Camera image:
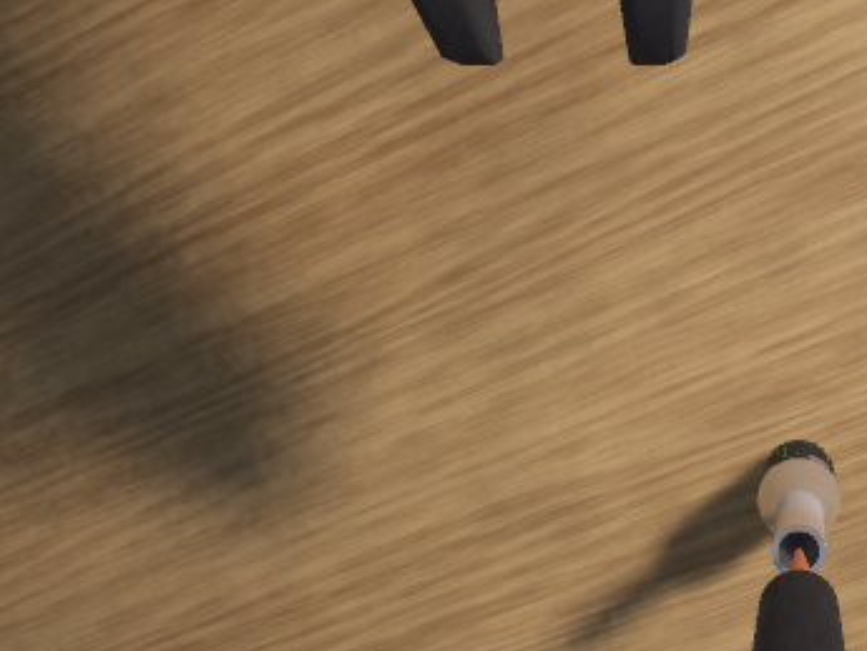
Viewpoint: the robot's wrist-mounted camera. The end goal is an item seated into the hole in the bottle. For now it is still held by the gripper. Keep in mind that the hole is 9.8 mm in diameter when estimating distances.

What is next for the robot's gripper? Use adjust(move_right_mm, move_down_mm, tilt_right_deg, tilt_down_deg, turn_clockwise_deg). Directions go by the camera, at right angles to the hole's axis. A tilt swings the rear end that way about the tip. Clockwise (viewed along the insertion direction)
adjust(0.0, 0.0, 0, 0, 0)
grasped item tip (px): [798, 552]
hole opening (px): [798, 551]
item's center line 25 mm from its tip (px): [798, 582]
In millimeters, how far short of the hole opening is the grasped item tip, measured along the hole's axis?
Hard to tell when looking along the axis: roughly 0 to 16 mm. A side view would settle it.
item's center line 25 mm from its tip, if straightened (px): [798, 582]
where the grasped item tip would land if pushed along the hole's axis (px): [798, 551]
